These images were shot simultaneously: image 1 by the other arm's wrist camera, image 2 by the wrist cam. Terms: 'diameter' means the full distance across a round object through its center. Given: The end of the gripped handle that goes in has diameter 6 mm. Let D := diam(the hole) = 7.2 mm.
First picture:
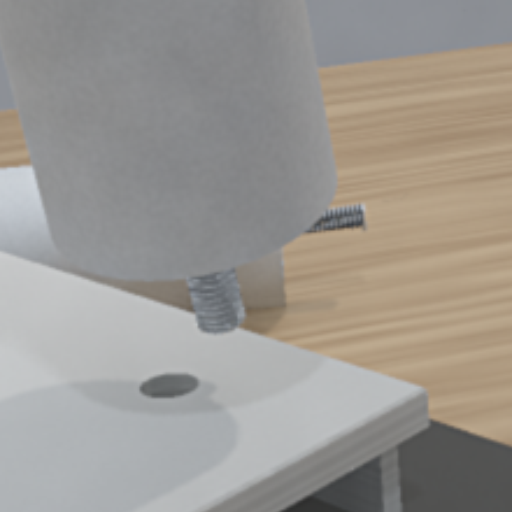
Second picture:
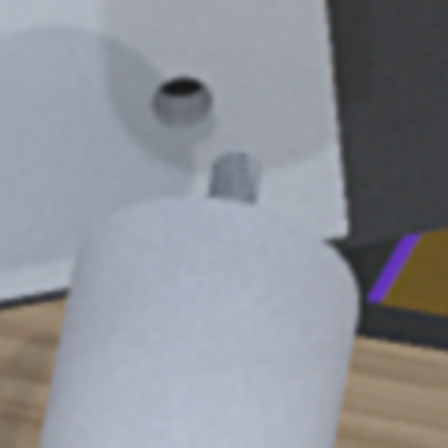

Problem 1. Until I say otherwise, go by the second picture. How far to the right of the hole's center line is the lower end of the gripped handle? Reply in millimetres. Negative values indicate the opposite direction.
6.3
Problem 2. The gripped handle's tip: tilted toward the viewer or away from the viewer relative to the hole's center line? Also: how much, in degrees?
7° toward
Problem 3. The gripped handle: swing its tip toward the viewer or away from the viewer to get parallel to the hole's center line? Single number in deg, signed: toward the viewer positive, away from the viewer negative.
-7
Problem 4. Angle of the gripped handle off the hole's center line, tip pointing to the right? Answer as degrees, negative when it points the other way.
11
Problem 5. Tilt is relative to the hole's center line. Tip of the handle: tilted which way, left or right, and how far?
11° to the right
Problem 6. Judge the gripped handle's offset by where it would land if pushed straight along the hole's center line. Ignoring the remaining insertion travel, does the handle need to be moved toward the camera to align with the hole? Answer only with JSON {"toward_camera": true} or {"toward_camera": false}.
{"toward_camera": true}
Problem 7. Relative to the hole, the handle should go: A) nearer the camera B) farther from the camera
A
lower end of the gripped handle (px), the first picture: (221,320)
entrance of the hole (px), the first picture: (169,385)
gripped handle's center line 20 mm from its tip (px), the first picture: (189,177)
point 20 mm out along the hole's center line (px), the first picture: (151,227)
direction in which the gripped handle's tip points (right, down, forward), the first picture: [0.14, 0.85, 0.52]
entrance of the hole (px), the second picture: (182,103)
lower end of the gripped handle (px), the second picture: (238,165)
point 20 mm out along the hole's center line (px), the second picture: (186,237)
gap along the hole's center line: 7.2 mm
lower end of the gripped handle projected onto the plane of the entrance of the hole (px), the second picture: (236,119)
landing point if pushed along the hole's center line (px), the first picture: (226,376)
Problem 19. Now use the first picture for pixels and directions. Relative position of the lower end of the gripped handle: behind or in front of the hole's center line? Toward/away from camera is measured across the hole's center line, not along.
behind
